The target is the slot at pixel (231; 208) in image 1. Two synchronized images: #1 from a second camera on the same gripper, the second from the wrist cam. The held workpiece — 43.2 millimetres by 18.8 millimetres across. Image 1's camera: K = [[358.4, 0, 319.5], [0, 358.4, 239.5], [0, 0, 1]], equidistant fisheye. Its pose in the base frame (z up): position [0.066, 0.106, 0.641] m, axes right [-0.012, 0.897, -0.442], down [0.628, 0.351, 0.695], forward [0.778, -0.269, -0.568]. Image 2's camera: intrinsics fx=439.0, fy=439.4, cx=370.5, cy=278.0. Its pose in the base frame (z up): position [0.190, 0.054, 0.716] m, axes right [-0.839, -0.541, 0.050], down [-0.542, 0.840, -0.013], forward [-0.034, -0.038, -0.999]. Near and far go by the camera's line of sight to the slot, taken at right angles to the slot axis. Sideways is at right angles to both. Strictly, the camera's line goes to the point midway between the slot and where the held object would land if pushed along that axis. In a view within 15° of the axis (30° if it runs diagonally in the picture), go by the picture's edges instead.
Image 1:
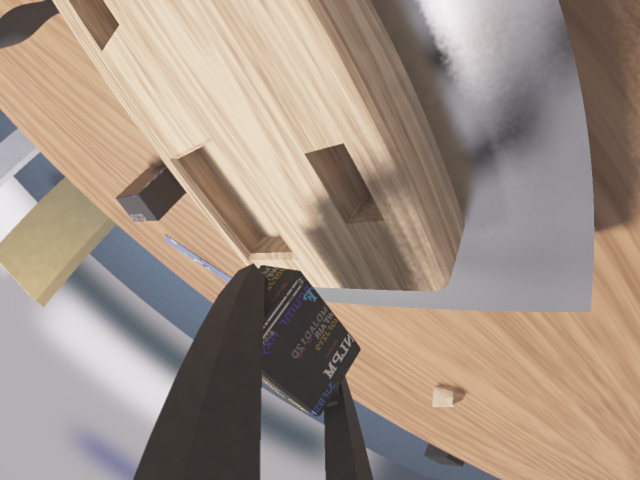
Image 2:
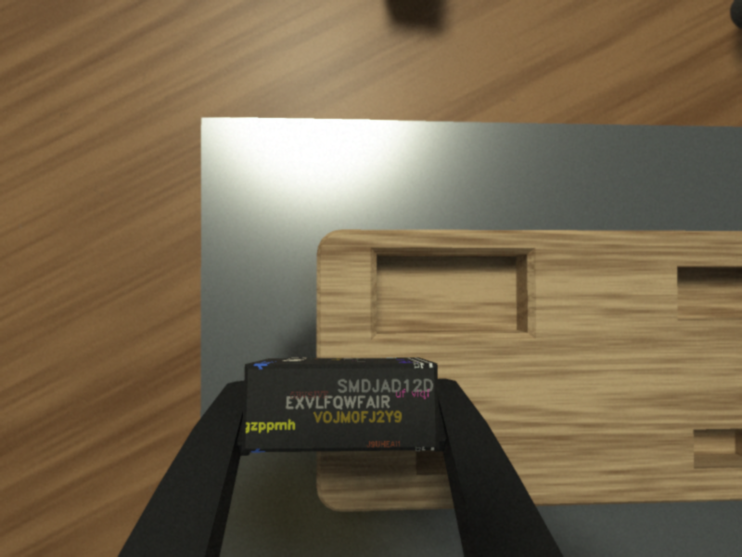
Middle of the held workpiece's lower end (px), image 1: [315, 307]
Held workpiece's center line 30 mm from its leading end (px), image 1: [264, 380]
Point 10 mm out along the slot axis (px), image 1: [215, 226]
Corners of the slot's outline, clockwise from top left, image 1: [173, 162], [210, 144], [291, 255], [248, 256]
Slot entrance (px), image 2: [454, 293]
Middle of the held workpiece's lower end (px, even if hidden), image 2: [344, 390]
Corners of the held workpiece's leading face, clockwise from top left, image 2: [273, 361], [415, 360], [416, 420], [271, 422]
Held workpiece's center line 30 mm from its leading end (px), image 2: [341, 407]
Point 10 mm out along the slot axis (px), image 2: [461, 294]
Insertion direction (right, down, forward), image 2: [-0.05, 0.01, 1.00]
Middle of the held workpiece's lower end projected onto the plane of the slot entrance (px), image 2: [345, 379]
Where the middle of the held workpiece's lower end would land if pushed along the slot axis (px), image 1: [333, 274]
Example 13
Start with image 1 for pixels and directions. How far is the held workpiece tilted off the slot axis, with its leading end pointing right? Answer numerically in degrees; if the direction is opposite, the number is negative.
3
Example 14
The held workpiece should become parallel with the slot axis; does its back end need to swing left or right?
Right
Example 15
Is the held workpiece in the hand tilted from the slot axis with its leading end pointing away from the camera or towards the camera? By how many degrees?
Towards, 6°
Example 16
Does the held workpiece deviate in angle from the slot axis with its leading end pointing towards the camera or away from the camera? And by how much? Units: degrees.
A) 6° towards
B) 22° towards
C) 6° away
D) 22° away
A
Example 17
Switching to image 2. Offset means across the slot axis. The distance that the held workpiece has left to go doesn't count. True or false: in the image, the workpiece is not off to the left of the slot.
False
